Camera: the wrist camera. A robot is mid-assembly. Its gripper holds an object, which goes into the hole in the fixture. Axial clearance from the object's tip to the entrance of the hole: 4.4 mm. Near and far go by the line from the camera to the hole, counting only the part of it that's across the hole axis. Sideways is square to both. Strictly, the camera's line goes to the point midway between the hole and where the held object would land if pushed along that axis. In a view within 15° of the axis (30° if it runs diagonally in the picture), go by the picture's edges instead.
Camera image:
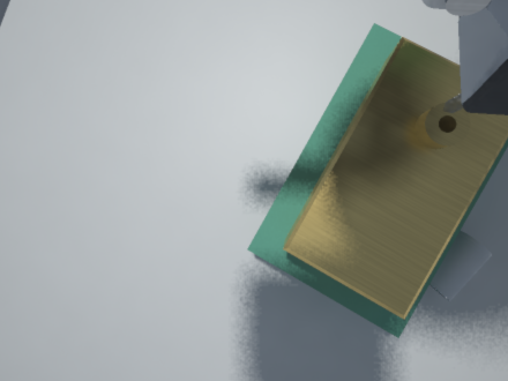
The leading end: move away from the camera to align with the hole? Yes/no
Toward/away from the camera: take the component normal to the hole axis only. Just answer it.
Yes

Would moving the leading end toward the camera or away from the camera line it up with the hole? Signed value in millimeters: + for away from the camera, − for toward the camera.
+1
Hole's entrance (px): (447, 124)
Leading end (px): (443, 110)
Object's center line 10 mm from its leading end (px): (458, 103)
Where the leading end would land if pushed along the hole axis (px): (438, 113)
